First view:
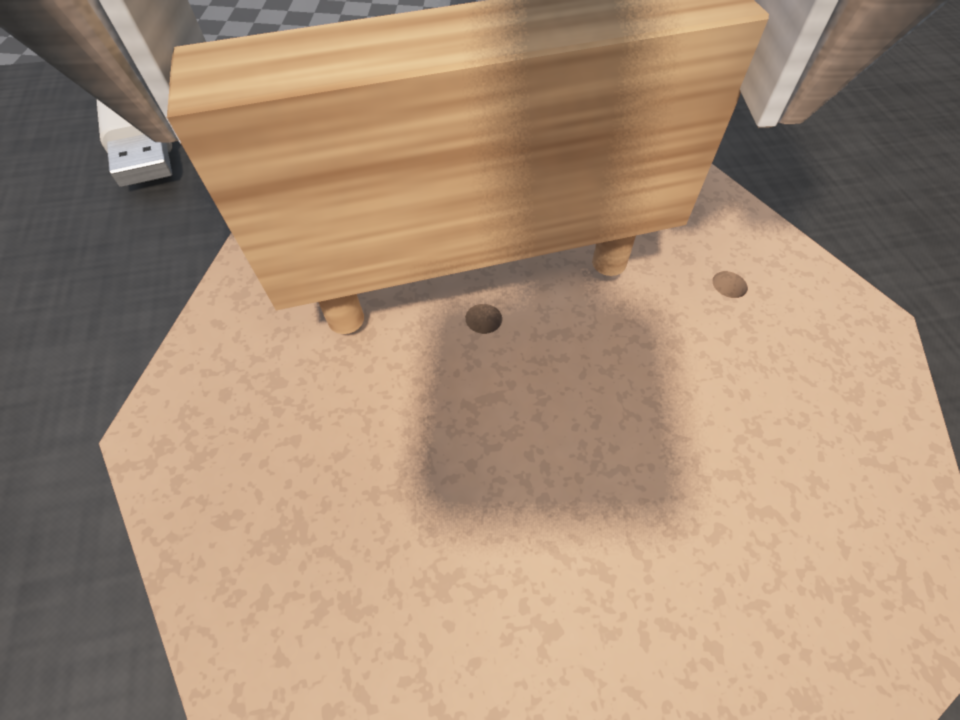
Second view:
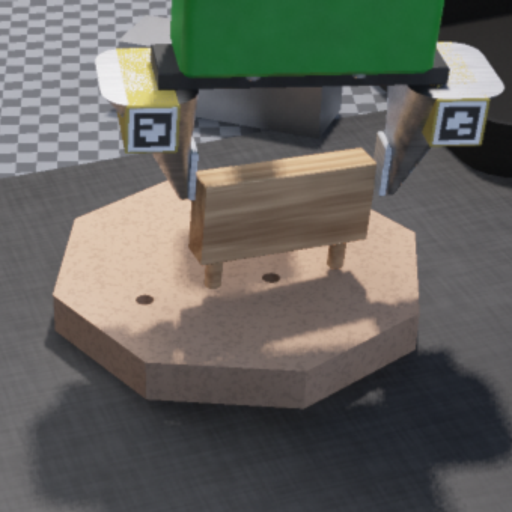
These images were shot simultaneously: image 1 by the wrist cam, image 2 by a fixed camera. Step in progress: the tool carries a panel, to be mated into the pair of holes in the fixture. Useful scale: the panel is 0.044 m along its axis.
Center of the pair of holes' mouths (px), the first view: (610,300)
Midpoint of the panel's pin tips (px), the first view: (481,292)
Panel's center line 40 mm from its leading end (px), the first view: (475,64)
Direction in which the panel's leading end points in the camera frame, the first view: [0.02, 0.53, 0.85]
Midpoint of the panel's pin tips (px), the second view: (274,275)
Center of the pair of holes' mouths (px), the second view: (208,288)
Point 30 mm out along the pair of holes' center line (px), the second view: (209,216)
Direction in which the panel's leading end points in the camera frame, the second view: [0.00, 0.81, 0.58]
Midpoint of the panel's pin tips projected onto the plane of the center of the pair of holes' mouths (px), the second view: (274,282)
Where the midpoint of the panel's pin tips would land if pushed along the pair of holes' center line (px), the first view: (480,303)
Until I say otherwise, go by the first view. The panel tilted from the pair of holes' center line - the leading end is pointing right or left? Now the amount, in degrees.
Right, 3 deg
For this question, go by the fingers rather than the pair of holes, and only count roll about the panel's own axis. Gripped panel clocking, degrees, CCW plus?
+13°
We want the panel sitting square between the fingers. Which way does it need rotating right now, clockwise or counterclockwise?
It needs rotating clockwise, by 13°.
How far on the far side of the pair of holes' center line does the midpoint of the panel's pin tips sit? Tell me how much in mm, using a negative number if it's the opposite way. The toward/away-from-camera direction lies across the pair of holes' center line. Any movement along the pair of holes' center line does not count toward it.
-6.8
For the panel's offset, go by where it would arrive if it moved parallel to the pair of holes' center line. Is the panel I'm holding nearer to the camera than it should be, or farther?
It's nearer than it should be.
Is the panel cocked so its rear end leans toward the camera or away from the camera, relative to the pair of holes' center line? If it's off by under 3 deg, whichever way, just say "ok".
ok
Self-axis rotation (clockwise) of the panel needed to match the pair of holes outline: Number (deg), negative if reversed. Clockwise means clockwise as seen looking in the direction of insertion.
3
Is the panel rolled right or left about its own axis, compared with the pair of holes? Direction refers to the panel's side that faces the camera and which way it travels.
Right
